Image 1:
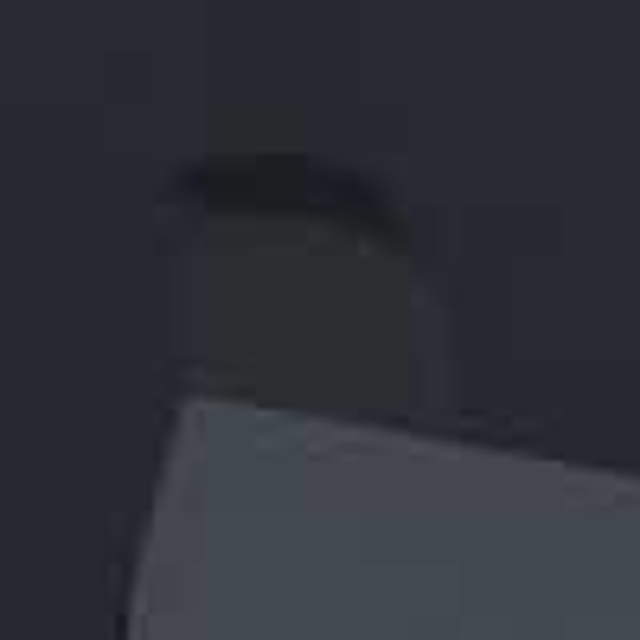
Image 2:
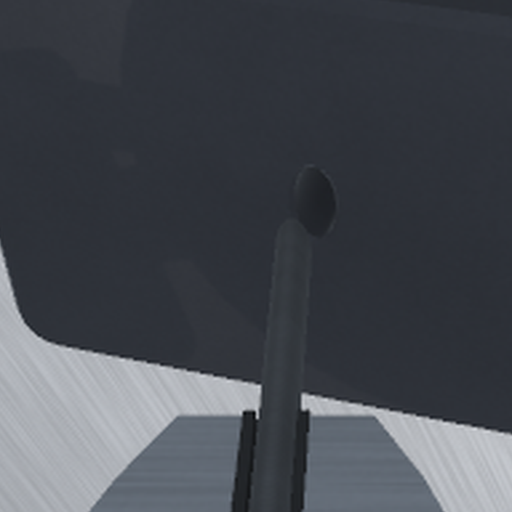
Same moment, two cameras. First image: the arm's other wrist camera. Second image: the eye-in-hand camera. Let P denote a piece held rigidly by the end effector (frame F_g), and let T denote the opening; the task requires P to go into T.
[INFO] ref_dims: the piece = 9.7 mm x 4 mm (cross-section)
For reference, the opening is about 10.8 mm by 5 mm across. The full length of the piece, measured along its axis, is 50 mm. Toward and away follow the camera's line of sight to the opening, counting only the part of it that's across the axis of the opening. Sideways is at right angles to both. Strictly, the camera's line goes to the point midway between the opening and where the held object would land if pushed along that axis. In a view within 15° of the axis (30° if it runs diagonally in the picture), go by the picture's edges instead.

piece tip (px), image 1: (304, 267)
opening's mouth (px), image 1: (296, 227)
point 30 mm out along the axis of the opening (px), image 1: (443, 503)
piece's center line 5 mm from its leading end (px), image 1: (313, 339)
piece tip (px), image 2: (293, 248)
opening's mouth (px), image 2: (313, 205)
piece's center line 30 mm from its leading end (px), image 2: (275, 468)
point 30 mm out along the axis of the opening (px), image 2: (224, 396)
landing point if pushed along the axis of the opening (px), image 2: (312, 210)
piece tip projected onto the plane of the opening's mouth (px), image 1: (279, 217)

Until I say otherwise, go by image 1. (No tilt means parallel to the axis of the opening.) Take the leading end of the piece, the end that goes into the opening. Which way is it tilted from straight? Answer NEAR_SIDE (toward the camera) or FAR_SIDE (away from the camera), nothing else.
NEAR_SIDE

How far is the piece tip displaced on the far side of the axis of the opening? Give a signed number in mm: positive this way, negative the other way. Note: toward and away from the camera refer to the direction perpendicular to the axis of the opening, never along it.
-0.7
